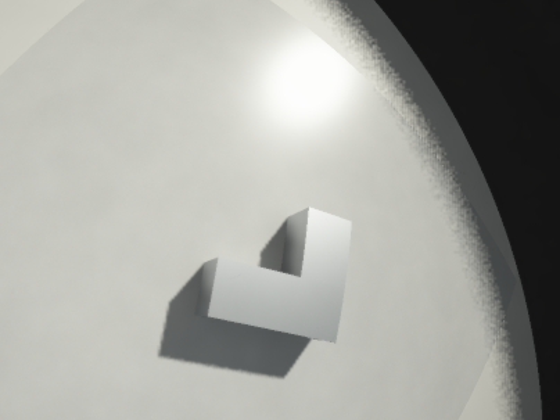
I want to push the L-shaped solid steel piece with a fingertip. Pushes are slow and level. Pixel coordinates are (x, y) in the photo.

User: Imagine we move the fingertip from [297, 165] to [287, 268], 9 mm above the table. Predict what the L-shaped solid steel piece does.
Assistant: It slides along with almost no turn.

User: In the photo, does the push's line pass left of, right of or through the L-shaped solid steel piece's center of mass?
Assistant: Through it

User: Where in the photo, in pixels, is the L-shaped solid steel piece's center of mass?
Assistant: [287, 284]

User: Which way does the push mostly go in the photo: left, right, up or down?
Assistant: down
